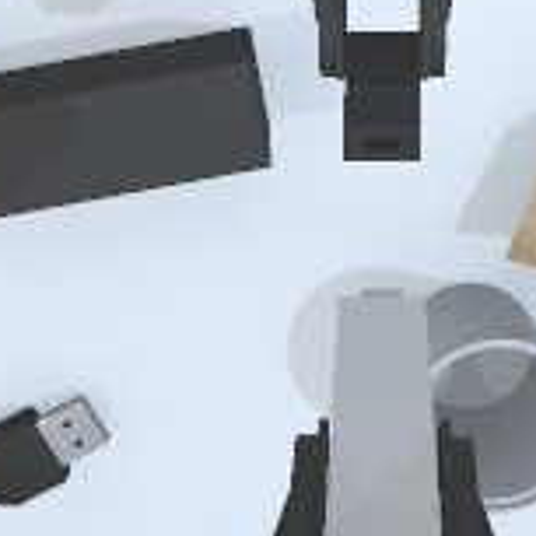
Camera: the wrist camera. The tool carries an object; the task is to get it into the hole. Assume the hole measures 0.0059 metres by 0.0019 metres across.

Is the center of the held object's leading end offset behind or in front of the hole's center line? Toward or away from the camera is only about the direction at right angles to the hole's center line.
Behind
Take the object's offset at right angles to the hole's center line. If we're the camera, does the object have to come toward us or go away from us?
toward us
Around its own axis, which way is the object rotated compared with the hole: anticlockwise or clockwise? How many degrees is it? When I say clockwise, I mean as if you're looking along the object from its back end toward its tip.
Unclear from this view: probably between 24° clockwise and 4° anticlockwise. I'd look again from closer, or from another side.
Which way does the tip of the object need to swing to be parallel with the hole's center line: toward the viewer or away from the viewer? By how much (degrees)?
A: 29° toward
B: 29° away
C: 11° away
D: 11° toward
D
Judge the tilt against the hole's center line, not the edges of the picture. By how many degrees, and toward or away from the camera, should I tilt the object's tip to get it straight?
11 degrees, toward the camera.
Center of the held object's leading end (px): (381, 293)
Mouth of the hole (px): (382, 145)
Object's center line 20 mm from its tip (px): (381, 392)
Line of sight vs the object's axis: 37°
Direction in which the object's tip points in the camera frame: [0.02, -0.56, 0.83]
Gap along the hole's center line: 28 mm
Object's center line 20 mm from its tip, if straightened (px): (380, 413)
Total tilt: 11°
